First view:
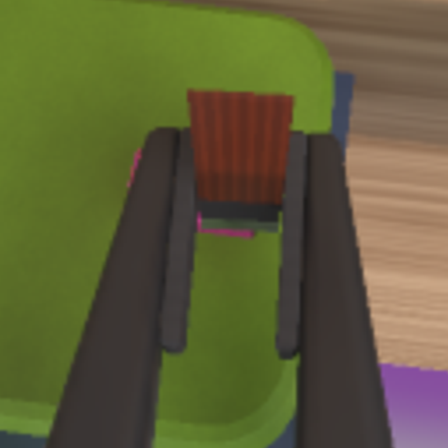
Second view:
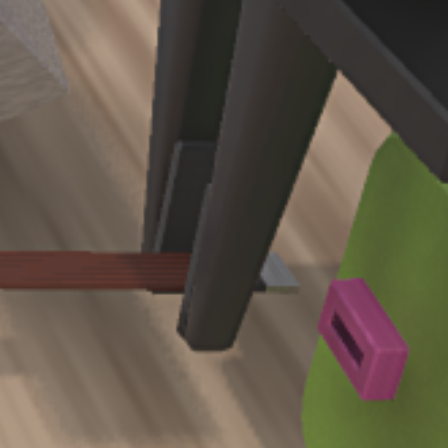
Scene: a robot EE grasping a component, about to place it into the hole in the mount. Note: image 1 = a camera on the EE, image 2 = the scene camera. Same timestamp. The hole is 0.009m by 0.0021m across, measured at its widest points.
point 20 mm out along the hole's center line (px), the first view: (176, 124)
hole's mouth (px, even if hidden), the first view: (193, 186)
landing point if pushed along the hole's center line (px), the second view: (335, 271)
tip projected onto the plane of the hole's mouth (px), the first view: (243, 240)
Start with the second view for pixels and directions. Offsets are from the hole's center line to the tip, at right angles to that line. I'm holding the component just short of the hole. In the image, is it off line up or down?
up
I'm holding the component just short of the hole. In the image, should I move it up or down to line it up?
down
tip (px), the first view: (240, 225)
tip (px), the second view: (288, 272)
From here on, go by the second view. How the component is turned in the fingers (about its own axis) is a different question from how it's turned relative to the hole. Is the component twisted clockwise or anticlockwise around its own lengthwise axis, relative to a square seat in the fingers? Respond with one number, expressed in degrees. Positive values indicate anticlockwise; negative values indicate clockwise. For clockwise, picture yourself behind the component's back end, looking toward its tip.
0
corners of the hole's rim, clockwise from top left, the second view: (332, 309), (362, 355), (357, 369), (328, 323)
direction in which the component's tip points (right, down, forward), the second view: [0.98, 0.01, 0.22]
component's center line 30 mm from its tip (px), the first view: (241, 128)
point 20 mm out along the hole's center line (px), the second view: (182, 343)
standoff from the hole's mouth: 5.9 mm
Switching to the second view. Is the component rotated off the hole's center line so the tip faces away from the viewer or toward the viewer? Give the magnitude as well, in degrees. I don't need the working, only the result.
toward, 2 deg
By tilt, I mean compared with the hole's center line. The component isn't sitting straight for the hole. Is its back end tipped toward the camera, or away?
Away
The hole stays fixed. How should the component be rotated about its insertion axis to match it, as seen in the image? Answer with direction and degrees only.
clockwise 5 degrees
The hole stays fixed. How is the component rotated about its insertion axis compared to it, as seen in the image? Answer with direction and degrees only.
counterclockwise 5 degrees
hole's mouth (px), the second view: (345, 339)
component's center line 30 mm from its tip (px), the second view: (37, 270)
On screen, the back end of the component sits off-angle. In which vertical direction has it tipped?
Up
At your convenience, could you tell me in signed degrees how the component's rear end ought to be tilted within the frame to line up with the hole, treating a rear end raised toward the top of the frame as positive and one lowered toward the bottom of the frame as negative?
-2°
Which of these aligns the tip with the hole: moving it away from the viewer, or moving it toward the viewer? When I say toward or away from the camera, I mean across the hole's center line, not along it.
toward
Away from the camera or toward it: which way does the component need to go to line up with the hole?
toward
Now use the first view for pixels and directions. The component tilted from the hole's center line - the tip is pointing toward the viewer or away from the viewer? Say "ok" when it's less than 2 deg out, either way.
ok
